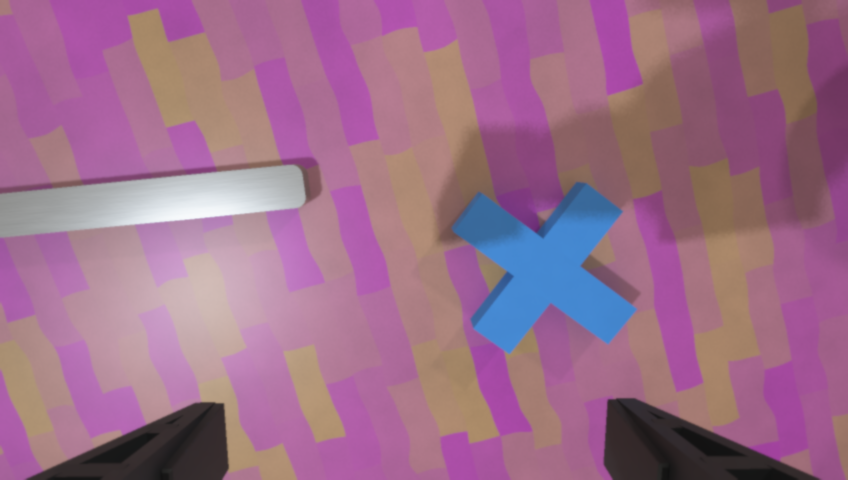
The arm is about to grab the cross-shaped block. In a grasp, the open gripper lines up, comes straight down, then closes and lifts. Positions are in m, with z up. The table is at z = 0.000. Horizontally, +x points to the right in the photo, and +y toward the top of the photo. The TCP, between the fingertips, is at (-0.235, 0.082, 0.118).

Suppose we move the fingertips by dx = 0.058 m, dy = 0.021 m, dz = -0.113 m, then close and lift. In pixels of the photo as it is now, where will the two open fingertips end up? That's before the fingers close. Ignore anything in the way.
(445, 254) and (639, 253)

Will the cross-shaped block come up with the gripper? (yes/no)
yes
